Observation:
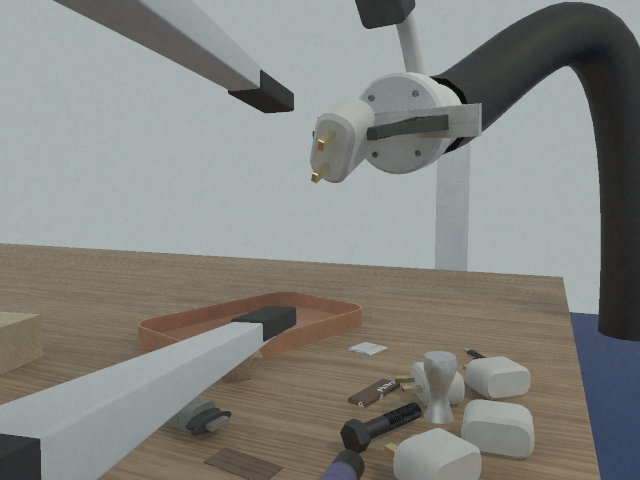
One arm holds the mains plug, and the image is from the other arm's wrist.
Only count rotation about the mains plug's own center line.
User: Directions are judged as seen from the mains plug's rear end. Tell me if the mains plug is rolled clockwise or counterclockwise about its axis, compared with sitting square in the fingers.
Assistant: counterclockwise
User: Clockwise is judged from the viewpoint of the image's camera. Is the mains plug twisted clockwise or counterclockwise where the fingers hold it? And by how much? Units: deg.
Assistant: clockwise, 27°
